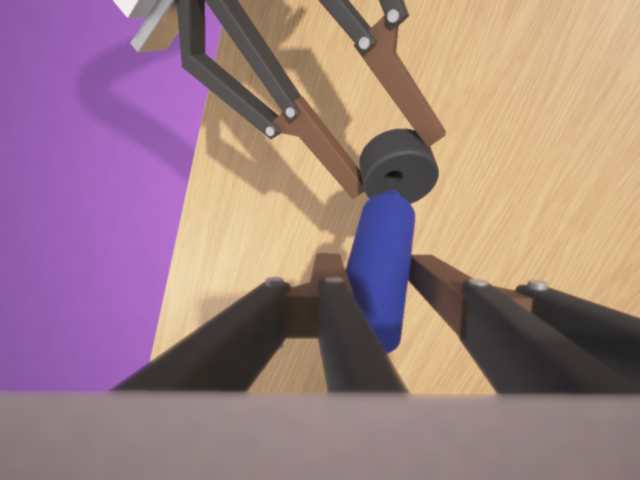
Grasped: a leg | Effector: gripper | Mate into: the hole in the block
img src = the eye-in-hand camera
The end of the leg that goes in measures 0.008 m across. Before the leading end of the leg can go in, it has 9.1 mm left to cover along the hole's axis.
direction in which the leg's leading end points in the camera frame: [0.24, -0.62, 0.74]
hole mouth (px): (393, 178)
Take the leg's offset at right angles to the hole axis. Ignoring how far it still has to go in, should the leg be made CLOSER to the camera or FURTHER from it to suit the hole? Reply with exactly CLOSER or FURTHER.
CLOSER
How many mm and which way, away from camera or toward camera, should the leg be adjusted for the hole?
2.7 mm toward the camera.
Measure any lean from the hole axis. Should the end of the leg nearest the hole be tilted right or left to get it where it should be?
left
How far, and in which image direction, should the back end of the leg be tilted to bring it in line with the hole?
13° to the right
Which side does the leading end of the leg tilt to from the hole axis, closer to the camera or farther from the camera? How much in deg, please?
farther, 16°
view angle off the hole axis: 44°
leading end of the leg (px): (392, 196)
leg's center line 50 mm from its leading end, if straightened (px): (415, 288)
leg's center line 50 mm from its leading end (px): (377, 270)
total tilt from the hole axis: 21°
